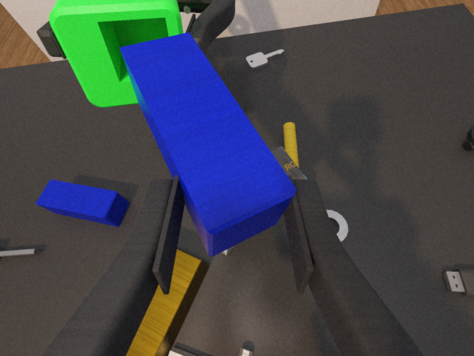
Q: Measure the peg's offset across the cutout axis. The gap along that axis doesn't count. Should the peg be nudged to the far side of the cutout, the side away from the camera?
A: Yes
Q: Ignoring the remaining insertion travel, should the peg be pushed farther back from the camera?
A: Yes.
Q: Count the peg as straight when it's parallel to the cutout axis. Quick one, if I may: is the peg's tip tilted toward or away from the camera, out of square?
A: Toward
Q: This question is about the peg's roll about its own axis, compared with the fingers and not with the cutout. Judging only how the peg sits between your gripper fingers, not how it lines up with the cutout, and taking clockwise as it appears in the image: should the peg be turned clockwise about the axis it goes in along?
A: No
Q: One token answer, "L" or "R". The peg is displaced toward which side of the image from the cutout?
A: R
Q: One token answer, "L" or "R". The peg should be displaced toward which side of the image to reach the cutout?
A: L
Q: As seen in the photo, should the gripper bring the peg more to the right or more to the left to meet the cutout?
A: It should bring it more to the left.
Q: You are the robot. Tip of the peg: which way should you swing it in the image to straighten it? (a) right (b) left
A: a
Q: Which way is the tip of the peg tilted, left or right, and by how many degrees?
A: Left, 16 degrees
